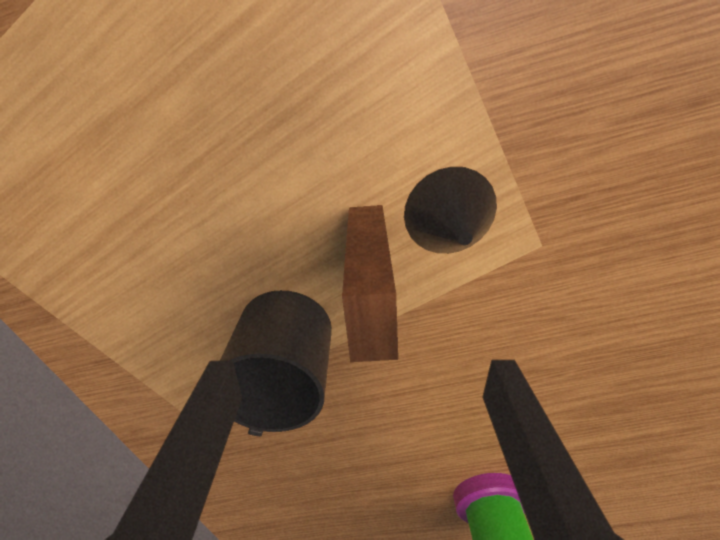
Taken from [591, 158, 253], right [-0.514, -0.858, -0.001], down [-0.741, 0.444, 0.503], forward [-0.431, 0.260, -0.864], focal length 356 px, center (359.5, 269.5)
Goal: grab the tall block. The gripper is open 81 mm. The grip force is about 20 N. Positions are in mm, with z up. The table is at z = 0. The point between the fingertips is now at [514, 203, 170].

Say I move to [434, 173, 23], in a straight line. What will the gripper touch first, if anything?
The tall block

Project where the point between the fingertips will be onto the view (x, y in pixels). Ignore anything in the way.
[448, 280]

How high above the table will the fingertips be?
23 mm

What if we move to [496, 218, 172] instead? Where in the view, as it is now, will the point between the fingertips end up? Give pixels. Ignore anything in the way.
[350, 428]

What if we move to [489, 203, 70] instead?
[382, 276]

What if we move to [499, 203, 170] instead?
[384, 406]

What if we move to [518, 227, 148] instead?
[304, 351]

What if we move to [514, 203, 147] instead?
[361, 333]

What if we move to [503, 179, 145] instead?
[429, 324]

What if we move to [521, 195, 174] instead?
[372, 365]

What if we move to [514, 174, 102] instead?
[415, 245]
